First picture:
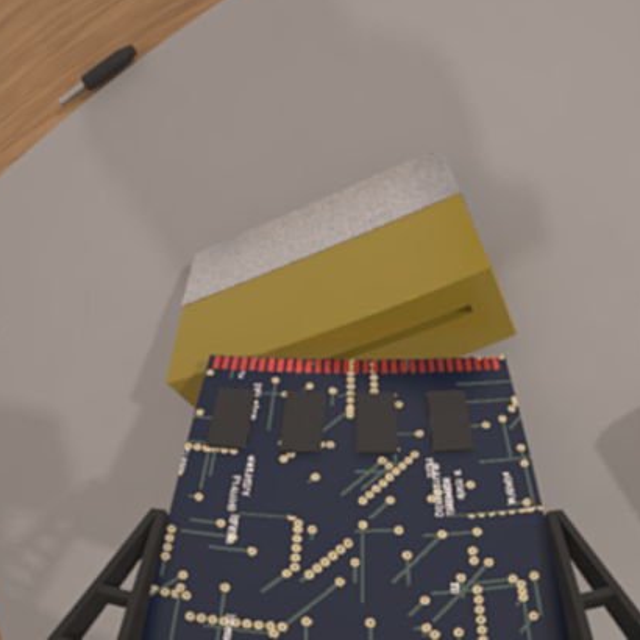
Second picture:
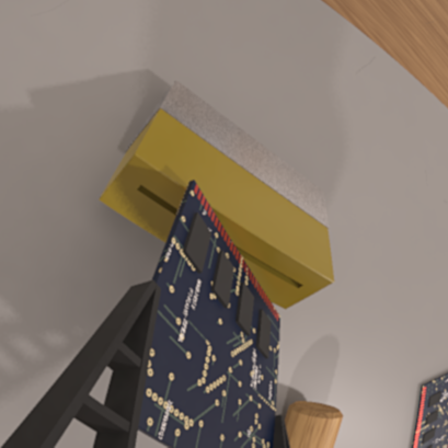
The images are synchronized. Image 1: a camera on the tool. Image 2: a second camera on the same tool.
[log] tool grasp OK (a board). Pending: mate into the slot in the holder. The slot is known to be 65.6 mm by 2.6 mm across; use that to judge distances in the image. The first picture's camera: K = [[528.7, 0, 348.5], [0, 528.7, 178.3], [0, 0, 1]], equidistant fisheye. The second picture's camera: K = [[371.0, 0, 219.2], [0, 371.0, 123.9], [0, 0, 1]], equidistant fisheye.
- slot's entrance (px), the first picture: (331, 360)
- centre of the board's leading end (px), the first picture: (357, 361)
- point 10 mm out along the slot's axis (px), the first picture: (333, 396)
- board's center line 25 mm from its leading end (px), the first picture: (356, 460)
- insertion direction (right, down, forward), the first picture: [-0.06, -0.51, 0.86]
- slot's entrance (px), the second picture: (227, 244)
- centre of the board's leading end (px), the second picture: (241, 259)
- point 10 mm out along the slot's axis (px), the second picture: (223, 269)
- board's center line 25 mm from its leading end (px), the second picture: (232, 324)
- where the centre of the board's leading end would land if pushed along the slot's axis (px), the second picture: (242, 253)
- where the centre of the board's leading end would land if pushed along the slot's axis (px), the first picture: (356, 352)

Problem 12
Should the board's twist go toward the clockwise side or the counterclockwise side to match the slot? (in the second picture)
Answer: counterclockwise

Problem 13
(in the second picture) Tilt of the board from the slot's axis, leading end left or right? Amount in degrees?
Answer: 1° right

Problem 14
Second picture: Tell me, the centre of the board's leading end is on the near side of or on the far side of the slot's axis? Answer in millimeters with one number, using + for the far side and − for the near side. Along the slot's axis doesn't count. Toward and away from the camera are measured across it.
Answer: +3.5

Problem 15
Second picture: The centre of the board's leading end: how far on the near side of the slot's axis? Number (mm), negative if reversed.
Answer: -3.5

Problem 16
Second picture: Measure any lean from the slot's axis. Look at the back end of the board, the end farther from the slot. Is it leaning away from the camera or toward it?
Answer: Toward it
